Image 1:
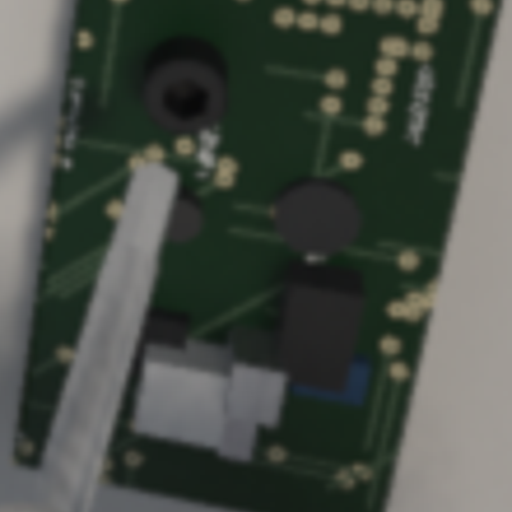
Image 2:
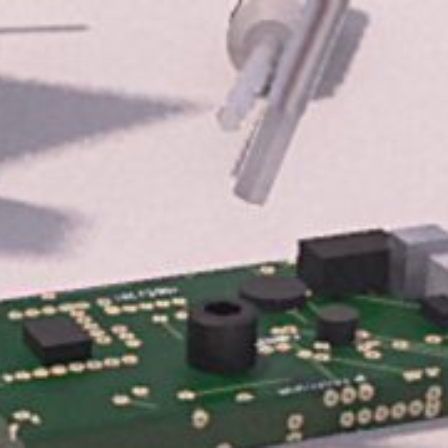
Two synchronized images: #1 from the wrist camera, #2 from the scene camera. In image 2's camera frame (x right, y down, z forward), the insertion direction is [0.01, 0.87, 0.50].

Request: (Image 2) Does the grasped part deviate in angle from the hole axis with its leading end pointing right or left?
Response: left
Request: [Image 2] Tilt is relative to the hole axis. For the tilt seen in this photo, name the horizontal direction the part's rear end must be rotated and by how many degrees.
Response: Left, 19°
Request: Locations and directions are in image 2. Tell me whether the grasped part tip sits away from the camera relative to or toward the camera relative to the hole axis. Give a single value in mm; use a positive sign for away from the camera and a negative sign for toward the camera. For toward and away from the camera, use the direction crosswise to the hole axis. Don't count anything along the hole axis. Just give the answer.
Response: -1.3
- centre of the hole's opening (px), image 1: [185, 99]
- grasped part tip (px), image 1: [157, 177]
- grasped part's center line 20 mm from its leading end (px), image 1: [103, 355]
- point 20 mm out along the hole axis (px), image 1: [184, 209]
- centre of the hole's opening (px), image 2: [222, 308]
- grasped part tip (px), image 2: [248, 197]
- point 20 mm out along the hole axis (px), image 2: [229, 122]
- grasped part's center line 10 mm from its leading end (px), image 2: [285, 106]
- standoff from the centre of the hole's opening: 12.7 mm
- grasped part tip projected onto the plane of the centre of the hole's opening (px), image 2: [243, 313]
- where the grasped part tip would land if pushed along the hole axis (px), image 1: [159, 110]
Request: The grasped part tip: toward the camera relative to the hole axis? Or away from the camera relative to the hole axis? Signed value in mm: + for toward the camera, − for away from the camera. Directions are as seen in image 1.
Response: -1.2
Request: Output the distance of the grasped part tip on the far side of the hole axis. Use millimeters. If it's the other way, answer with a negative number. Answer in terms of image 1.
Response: 1.2
